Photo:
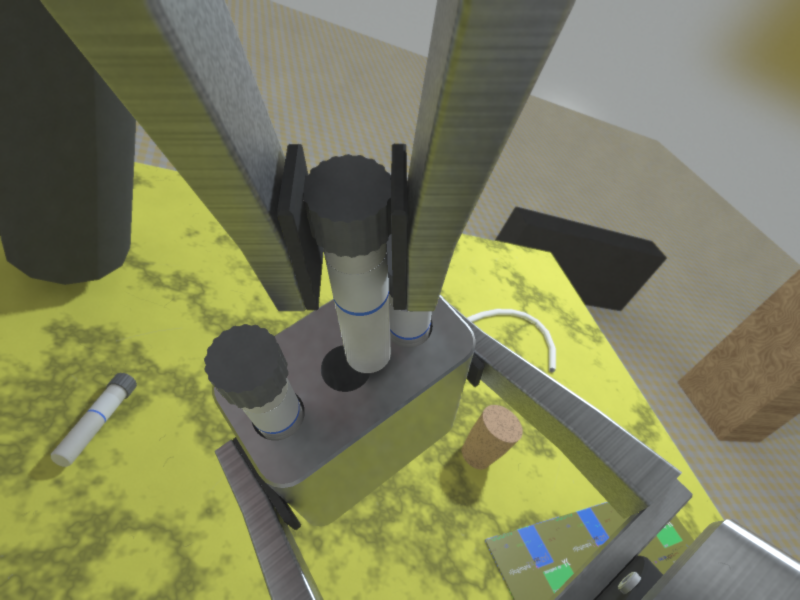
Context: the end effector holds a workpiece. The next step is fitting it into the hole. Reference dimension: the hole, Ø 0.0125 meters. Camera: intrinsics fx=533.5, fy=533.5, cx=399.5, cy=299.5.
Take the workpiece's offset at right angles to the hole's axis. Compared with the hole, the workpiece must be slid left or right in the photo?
Left
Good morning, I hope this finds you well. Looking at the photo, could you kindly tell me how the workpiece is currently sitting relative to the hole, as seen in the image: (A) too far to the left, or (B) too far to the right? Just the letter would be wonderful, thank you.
B
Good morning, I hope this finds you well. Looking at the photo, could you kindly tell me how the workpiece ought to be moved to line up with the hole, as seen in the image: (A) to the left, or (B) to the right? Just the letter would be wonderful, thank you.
A
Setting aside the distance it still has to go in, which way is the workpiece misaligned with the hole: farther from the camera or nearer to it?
Farther
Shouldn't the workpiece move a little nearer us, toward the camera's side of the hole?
Yes
